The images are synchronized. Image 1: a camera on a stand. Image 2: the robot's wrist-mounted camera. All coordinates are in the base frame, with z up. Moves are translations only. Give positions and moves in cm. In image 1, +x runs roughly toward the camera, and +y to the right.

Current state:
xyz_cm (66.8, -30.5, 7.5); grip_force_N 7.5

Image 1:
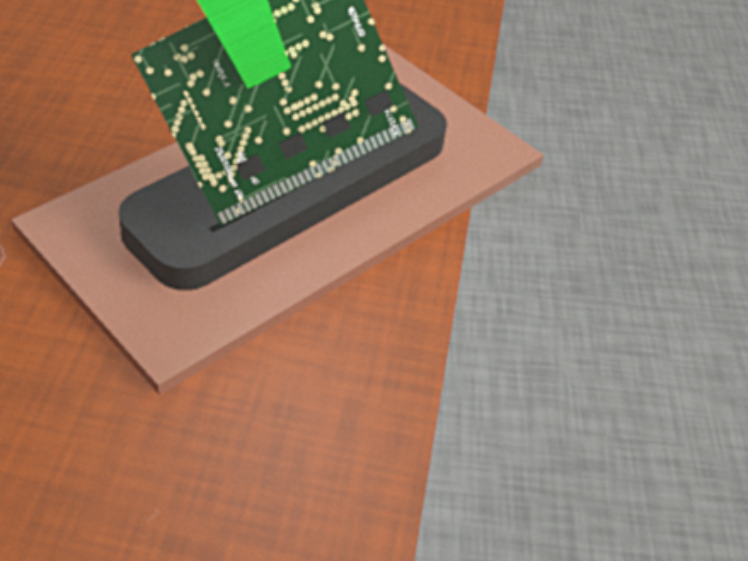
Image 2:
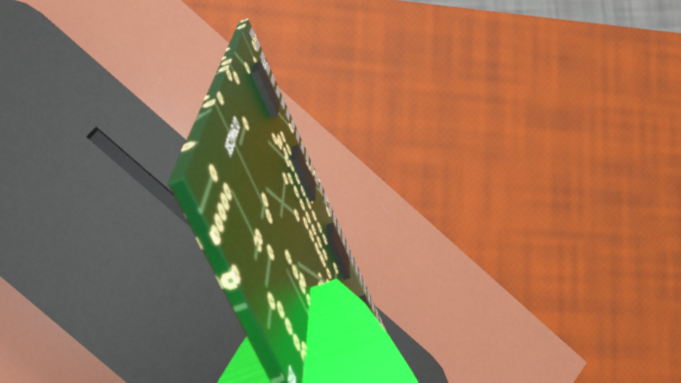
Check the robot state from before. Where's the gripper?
(66.8, -30.5, 7.5)
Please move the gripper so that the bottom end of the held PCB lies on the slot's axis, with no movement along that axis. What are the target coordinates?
(65.3, -31.1, 7.5)
